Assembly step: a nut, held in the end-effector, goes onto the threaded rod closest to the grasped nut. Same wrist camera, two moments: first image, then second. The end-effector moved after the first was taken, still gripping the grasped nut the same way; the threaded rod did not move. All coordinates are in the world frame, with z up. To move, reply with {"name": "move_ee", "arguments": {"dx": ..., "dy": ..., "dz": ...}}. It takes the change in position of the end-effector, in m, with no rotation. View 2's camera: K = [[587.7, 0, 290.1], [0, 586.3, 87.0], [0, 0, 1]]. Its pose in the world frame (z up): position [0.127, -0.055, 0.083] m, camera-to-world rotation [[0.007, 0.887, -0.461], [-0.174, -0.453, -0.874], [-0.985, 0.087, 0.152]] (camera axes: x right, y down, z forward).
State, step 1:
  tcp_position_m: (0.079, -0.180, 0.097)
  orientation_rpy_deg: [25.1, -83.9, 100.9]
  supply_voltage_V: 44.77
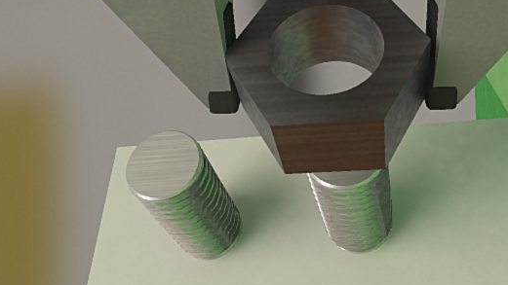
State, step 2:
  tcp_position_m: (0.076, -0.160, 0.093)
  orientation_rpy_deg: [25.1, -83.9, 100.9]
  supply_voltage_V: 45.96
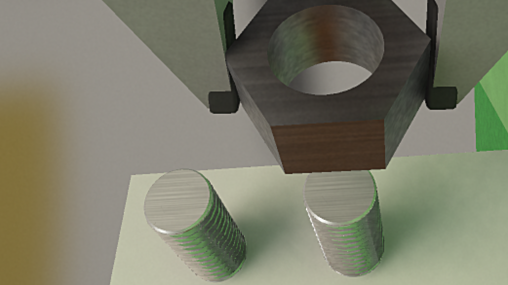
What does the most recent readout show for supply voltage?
45.96 V
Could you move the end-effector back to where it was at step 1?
{"name": "move_ee", "arguments": {"dx": 0.003, "dy": -0.020, "dz": 0.004}}
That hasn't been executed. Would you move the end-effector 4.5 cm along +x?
{"name": "move_ee", "arguments": {"dx": 0.045, "dy": 0.000, "dz": 0.000}}
